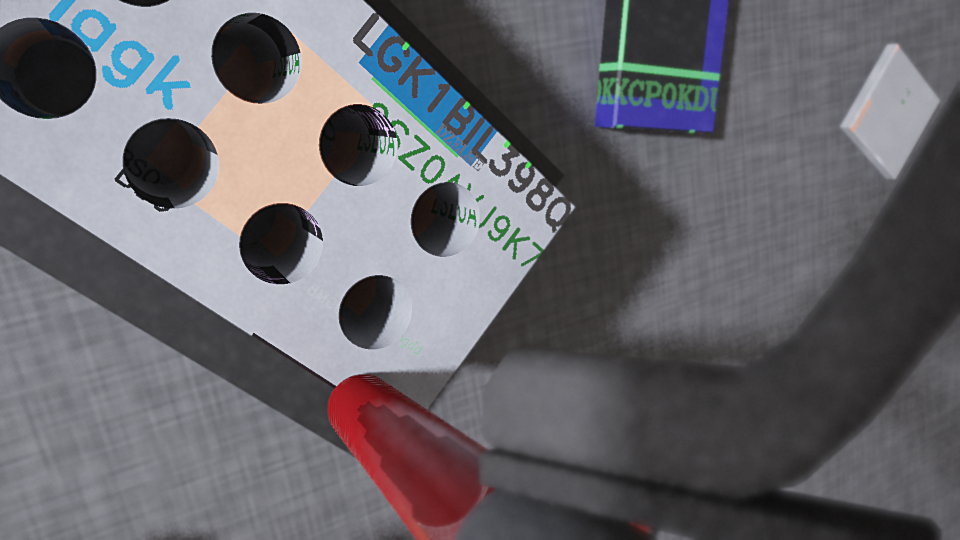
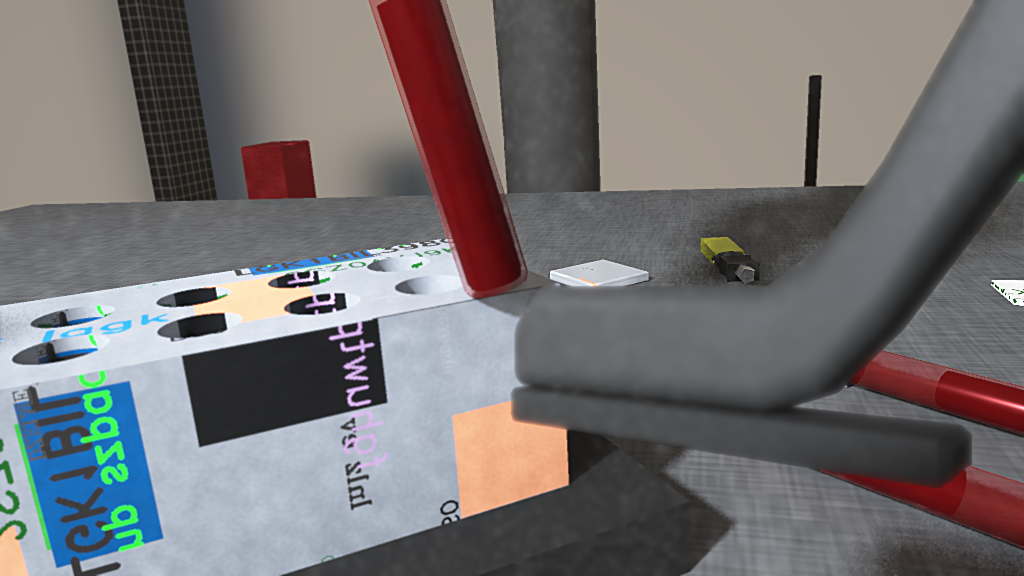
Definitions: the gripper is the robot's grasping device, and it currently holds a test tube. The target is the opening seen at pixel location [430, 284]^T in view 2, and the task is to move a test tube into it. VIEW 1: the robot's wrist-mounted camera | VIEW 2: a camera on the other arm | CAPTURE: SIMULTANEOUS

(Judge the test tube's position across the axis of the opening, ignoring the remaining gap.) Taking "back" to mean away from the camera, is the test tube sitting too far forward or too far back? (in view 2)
too far forward
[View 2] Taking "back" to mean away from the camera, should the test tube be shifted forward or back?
back
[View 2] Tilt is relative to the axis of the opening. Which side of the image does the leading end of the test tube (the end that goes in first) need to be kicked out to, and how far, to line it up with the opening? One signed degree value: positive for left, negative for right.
13°
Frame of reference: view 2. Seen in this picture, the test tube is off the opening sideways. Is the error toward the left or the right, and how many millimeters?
Toward the right, 11 mm
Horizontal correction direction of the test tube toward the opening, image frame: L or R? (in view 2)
L
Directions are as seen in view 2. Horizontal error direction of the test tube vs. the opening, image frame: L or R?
R
